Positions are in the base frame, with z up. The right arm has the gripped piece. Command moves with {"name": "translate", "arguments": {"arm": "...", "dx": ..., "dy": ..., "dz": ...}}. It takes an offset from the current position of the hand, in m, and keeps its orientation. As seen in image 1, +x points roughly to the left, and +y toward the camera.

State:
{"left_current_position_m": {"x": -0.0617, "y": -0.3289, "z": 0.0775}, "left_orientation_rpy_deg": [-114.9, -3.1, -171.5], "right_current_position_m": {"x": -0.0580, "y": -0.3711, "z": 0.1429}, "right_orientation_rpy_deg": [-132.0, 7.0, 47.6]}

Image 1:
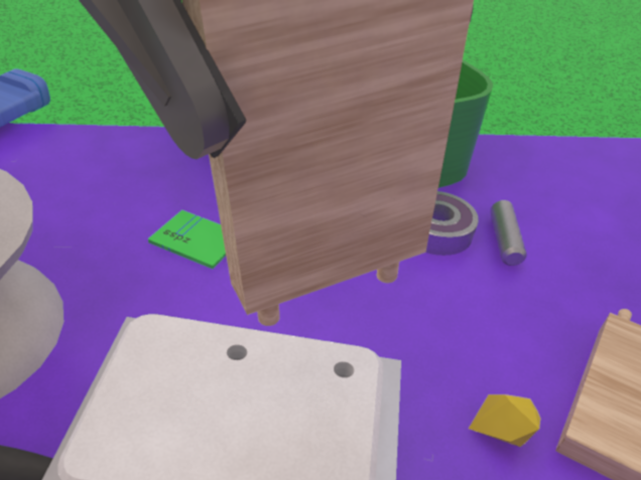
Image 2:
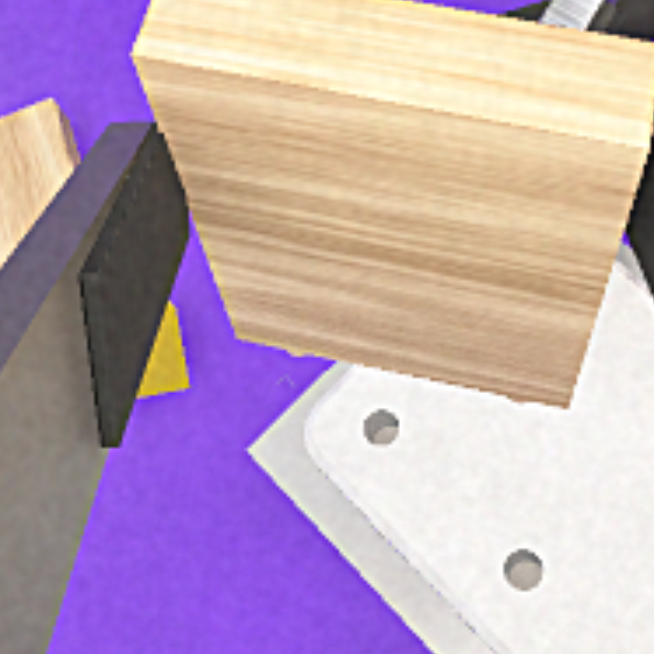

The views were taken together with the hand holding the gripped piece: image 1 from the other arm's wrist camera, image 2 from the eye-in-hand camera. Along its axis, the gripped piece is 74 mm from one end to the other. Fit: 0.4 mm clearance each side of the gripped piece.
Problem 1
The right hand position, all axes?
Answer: {"x": -0.0580, "y": -0.3711, "z": 0.1429}
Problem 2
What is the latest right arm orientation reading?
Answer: [-132.0, 7.0, 47.6]
